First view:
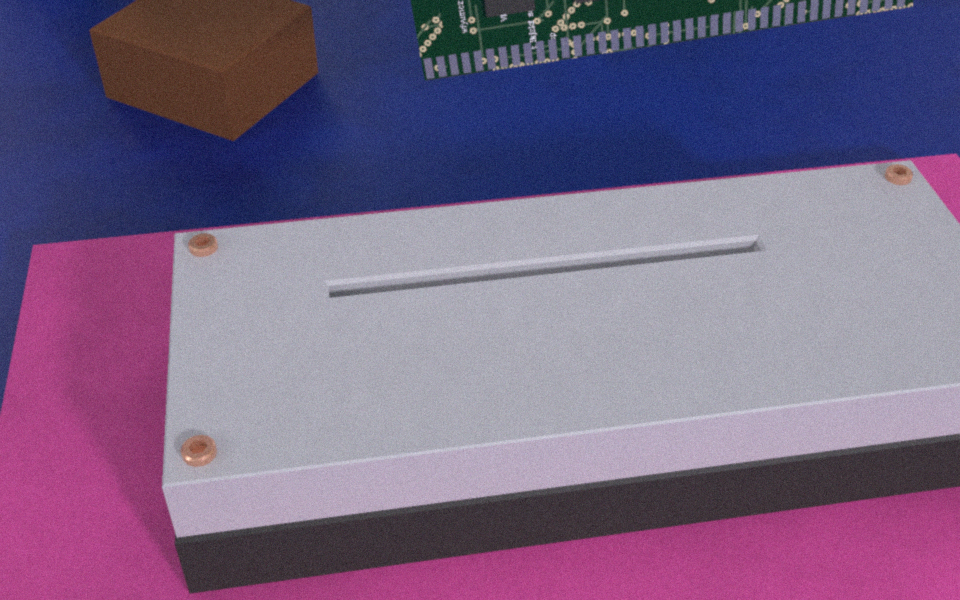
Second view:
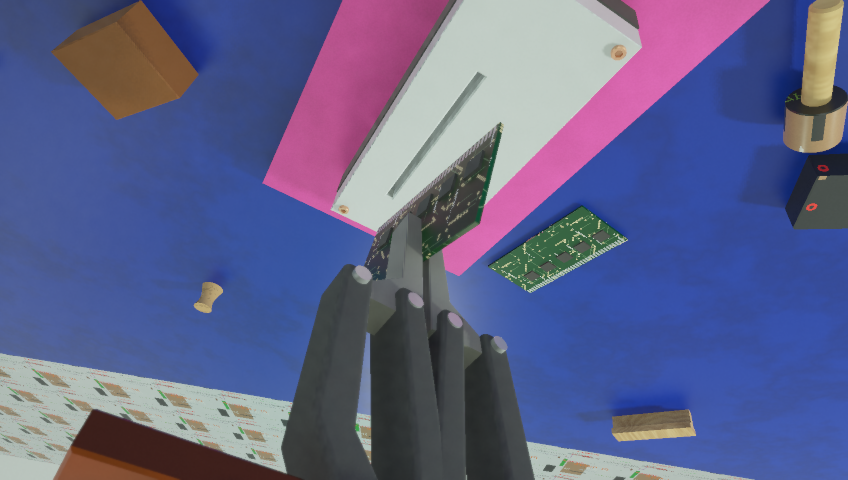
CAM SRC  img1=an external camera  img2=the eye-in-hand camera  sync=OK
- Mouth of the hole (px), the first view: [549, 265]
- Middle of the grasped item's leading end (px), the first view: [666, 42]
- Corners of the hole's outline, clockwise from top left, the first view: [328, 282], [755, 237], [761, 248], [330, 295]
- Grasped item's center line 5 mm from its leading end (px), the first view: [666, 13]
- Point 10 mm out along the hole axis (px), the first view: [551, 222]
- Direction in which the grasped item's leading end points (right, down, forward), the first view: [0.12, 0.75, 0.65]
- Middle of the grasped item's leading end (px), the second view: [431, 184]
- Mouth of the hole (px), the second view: [429, 143]
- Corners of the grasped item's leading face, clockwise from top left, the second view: [380, 226], [496, 124], [500, 127], [383, 228]
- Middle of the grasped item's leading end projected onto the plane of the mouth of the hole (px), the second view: [446, 113]
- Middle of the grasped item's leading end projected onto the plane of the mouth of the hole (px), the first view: [640, 248]
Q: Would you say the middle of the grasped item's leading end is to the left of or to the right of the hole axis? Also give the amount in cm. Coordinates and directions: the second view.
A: Right, 0.42 cm
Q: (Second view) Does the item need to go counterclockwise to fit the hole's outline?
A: Yes
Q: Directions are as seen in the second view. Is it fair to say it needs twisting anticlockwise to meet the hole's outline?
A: Yes
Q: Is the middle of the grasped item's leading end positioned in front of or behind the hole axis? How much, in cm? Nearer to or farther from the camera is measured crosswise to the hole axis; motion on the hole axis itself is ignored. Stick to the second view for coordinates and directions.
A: In front, 1.75 cm
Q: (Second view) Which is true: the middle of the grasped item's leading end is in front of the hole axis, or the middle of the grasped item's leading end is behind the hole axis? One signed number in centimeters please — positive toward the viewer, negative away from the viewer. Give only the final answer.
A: 1.75
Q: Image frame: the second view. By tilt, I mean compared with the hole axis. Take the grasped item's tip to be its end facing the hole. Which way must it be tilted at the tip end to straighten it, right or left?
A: left
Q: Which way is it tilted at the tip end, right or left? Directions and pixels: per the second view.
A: right
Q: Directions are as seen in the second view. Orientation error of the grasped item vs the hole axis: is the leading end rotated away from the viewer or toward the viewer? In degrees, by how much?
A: Toward, 6°
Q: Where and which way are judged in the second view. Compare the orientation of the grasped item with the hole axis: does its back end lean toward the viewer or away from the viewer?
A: Away
